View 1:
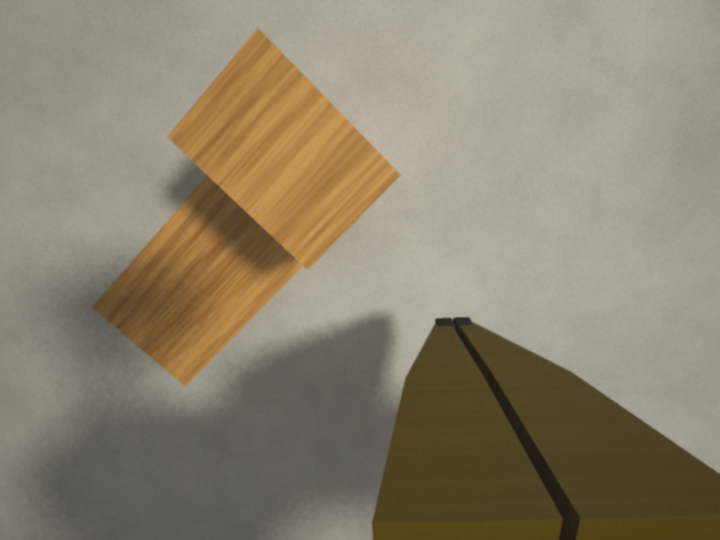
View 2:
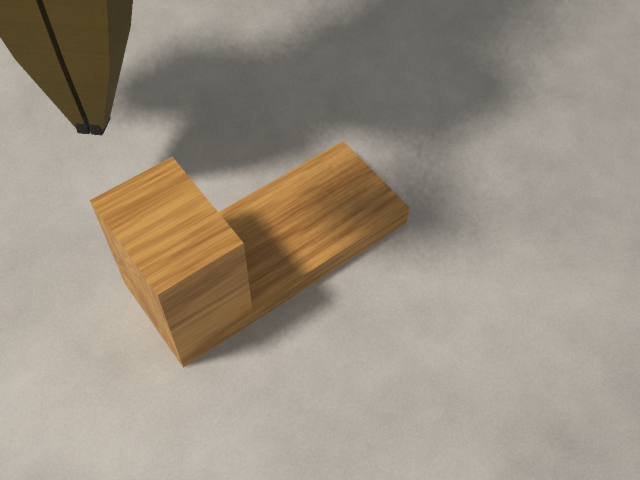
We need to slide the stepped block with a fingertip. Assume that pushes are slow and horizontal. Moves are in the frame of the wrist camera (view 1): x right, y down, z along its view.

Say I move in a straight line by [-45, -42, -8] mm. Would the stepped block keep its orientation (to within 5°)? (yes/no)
no

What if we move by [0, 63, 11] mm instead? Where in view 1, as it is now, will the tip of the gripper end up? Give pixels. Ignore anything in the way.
[443, 527]

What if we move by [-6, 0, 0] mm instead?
[431, 333]

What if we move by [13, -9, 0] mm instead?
[495, 301]

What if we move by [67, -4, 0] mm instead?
[682, 319]

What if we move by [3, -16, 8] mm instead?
[454, 277]

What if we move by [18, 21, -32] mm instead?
[568, 451]
